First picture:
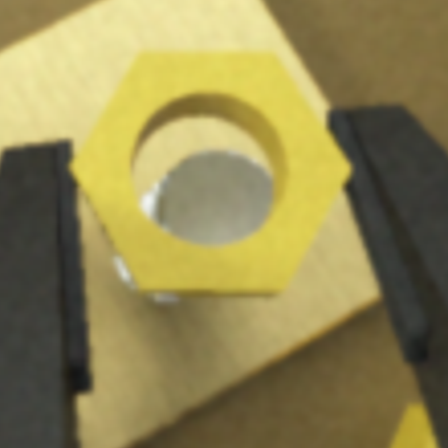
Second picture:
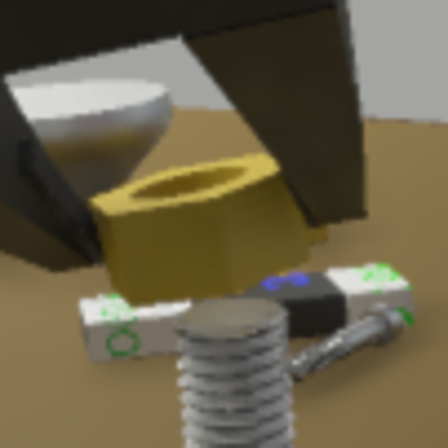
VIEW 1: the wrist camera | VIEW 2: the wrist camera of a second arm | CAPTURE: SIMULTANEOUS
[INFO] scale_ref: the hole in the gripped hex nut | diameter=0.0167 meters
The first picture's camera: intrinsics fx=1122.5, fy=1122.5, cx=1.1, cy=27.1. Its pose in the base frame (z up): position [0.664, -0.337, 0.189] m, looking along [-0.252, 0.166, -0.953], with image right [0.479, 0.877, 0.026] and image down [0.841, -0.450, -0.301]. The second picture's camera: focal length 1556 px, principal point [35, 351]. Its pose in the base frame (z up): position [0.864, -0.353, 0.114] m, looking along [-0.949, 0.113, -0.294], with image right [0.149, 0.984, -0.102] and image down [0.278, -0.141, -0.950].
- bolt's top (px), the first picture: [222, 209]
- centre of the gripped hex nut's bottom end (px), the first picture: [201, 186]
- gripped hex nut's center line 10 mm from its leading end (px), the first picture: [206, 172]
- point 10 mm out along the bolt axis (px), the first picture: [240, 196]
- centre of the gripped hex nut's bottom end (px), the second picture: [208, 275]
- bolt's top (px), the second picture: [230, 312]
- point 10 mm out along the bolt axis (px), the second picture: [225, 243]
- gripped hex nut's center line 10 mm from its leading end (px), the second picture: [193, 208]
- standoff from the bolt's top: 5 mm
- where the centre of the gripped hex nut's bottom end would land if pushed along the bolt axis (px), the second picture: [211, 308]
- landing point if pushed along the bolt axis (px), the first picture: [194, 192]
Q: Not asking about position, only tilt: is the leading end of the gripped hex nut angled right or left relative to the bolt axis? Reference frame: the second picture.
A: right
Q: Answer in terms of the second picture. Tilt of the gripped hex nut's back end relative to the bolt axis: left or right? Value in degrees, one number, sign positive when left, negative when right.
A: 8
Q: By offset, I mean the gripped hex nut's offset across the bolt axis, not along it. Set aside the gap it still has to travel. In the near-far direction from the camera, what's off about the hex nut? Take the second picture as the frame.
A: It's too far from the camera.
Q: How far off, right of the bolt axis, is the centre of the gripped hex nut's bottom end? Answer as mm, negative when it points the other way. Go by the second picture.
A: -3
